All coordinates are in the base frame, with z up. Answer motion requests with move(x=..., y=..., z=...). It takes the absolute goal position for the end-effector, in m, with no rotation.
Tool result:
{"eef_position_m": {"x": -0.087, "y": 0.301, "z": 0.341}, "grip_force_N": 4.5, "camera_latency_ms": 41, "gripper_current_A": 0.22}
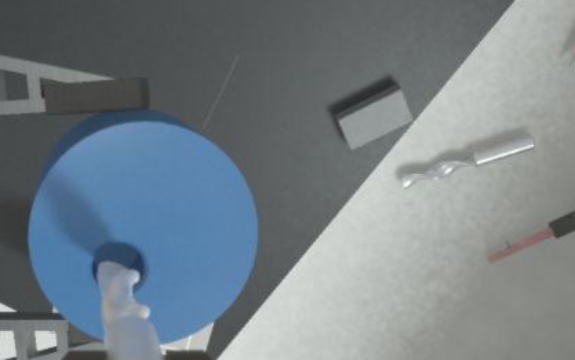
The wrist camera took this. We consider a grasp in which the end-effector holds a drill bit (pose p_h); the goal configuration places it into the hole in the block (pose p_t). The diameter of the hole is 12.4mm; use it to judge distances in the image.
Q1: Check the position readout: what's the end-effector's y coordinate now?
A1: 0.301
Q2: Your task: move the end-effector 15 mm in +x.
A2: move(x=-0.072, y=0.301, z=0.341)
